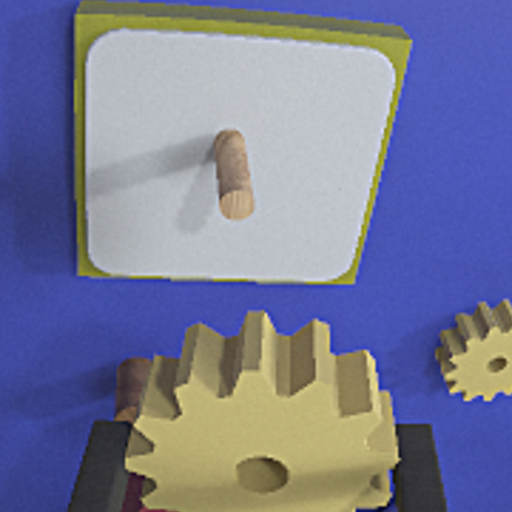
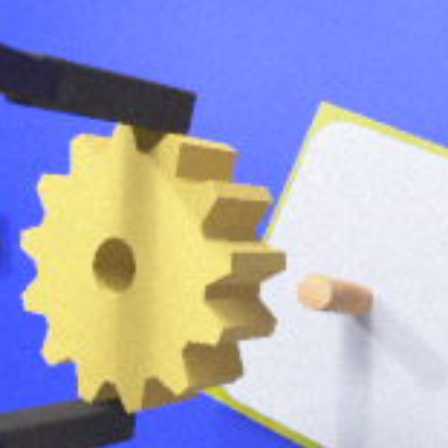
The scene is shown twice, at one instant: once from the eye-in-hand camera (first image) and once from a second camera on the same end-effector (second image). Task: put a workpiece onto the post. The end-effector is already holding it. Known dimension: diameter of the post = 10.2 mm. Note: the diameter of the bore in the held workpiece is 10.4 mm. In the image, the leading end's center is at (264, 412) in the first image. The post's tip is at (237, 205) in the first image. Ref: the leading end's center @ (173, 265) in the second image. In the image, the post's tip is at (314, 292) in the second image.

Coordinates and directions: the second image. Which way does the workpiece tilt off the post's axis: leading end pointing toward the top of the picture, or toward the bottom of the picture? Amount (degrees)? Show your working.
Leading end at (173, 265)
10 mm back along its center line: (139, 266)
If it were straight, that would be at (145, 260)
The difference has a component of 7.0 px toward the bottom of the picture
At about 5.5 px/mm, that's 7.0 / 5.5 = 1.3 mm
Its rear end leans asin(1.3 / 10) = 7° that way, so its leading end points toward the top of the picture
=> up, 7 degrees
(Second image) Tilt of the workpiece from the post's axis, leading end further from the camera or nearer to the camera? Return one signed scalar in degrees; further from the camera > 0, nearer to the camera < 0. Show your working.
Leading end at (173, 265)
10 mm back along its center line: (139, 266)
If it were straight, that would be at (145, 260)
The difference has a component of 5.5 px further from the camera
At about 4.53 px/mm, that's 5.5 / 4.53 = 1.2 mm
Its rear end leans asin(1.2 / 10) = 7° that way, so its leading end points nearer to the camera
=> -7
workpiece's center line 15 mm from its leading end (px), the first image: (261, 467)
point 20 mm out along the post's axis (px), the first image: (242, 247)
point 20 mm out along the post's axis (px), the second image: (286, 286)
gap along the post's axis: 76.9 mm
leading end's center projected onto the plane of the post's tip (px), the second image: (314, 292)
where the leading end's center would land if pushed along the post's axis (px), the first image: (237, 206)
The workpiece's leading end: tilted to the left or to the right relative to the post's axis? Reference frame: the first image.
right
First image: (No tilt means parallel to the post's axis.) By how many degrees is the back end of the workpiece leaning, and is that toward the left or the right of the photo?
7°, toward the left.
